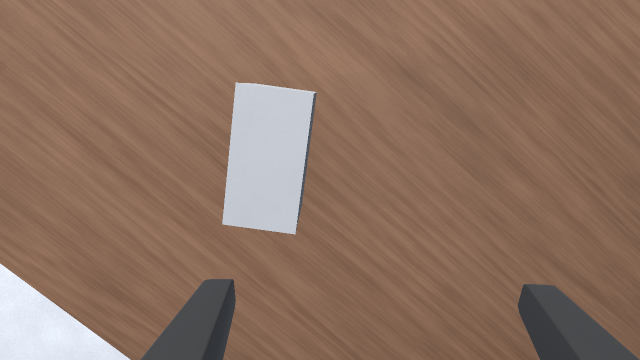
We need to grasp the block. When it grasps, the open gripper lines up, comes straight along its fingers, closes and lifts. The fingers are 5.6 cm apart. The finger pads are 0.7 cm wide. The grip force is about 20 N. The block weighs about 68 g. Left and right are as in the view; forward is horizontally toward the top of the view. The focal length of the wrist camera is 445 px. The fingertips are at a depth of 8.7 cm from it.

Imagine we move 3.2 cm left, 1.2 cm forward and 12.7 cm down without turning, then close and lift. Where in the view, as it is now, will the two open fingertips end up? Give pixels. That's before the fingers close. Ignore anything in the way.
(221, 145) and (340, 146)

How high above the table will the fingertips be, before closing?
0.8 cm

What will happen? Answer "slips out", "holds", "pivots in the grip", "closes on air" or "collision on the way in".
holds

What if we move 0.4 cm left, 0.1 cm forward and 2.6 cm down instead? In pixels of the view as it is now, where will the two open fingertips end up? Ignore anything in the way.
(239, 242) and (461, 246)
